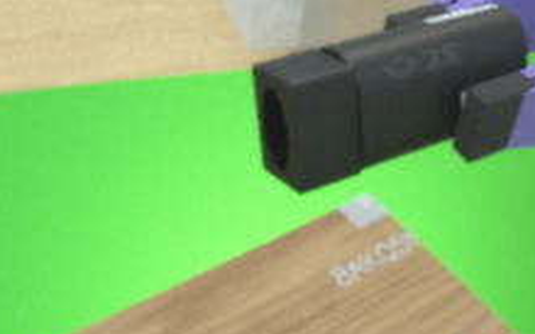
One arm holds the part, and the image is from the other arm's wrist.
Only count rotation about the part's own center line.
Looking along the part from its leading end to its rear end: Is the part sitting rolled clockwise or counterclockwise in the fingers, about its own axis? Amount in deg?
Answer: Counterclockwise, 19.8 degrees
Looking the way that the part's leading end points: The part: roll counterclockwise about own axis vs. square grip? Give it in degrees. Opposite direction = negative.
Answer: -19.8
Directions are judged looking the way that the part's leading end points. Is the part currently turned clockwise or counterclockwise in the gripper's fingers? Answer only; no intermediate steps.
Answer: Clockwise
